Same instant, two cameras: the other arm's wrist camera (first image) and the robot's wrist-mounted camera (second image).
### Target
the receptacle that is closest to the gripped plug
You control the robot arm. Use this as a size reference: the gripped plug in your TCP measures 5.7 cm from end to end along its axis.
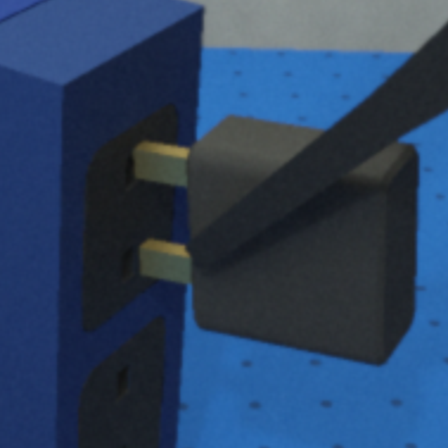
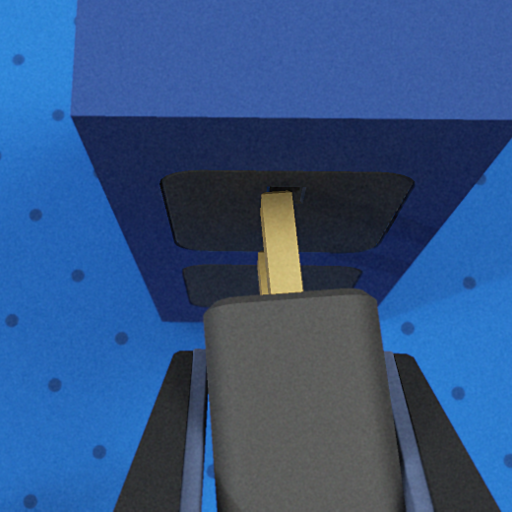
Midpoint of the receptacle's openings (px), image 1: (131, 217)
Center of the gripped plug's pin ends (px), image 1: (140, 208)
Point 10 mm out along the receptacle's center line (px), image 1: (172, 232)
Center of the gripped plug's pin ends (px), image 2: (272, 229)
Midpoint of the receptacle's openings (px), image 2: (281, 217)
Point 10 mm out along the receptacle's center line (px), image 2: (281, 282)
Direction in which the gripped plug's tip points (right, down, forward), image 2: [-0.08, -0.93, 0.35]
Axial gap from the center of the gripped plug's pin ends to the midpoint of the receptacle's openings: 3.0 mm
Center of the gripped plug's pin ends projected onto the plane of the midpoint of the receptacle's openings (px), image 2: (272, 210)
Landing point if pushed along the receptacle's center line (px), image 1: (127, 204)
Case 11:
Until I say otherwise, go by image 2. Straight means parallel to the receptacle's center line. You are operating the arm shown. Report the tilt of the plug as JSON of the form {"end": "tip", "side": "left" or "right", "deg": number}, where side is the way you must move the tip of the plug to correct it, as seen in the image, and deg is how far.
{"end": "tip", "side": "right", "deg": 5}
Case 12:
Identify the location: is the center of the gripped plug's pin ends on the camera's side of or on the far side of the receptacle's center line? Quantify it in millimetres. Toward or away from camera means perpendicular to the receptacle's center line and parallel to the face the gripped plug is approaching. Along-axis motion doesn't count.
4.0 mm to the camera's side
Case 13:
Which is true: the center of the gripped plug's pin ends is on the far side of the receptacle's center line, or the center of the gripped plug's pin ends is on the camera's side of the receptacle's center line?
Camera's side
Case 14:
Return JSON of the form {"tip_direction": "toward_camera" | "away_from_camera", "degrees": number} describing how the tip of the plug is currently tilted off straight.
{"tip_direction": "away_from_camera", "degrees": 6}
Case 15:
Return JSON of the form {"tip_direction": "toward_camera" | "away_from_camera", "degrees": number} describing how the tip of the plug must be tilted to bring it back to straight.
{"tip_direction": "toward_camera", "degrees": 6}
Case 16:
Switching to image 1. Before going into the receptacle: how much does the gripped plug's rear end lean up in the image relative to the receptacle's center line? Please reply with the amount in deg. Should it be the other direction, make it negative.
8
